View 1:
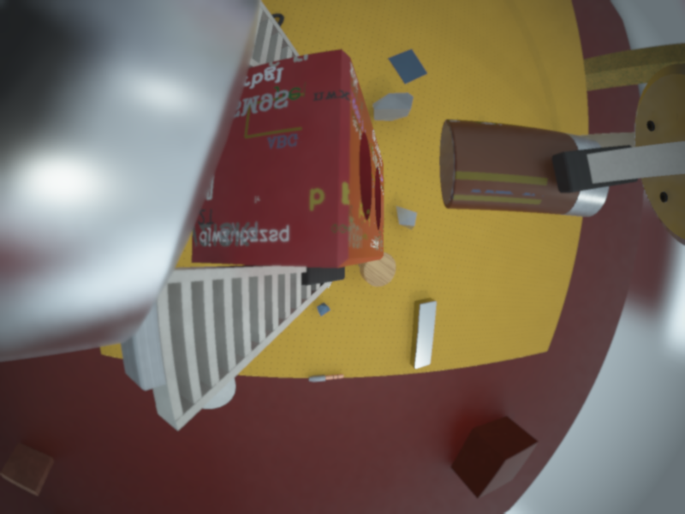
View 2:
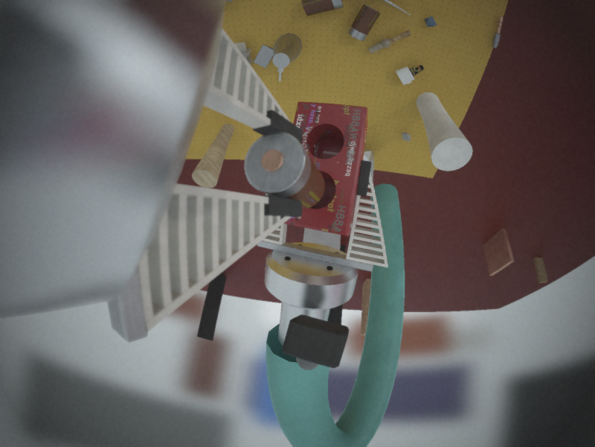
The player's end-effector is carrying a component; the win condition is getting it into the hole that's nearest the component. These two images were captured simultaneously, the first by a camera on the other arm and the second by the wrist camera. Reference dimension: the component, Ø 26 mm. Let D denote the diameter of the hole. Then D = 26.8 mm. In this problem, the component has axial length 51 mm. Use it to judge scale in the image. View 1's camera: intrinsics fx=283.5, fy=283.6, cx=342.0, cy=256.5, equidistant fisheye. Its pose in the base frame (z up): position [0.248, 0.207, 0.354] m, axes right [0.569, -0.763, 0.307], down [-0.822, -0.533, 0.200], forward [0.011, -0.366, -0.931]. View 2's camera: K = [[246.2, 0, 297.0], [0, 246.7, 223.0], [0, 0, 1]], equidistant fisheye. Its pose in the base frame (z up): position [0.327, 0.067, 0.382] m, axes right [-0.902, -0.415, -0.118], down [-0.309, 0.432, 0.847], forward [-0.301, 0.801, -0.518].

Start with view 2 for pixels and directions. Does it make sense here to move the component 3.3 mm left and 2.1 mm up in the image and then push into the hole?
No. That move goes the wrong way. Tilt the component's rear end 2 degrees down in the image, pivoting on its tip. Shift the component 3.3 mm right and 2.1 mm up in the image. Then guide it straight in.
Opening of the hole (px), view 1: [366, 175]
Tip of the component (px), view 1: [445, 163]
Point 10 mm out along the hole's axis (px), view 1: [400, 175]
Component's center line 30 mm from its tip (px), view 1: [537, 170]
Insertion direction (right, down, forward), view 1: [-0.97, -0.02, 0.22]
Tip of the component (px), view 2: [303, 186]
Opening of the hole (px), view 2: [316, 189]
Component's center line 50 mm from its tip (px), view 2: [272, 160]
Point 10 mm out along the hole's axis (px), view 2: [313, 186]
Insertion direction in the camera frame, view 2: [0.27, 0.02, 0.96]
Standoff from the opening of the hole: 23.3 mm
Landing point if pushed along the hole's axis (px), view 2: [311, 192]
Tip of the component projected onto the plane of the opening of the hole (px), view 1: [365, 164]
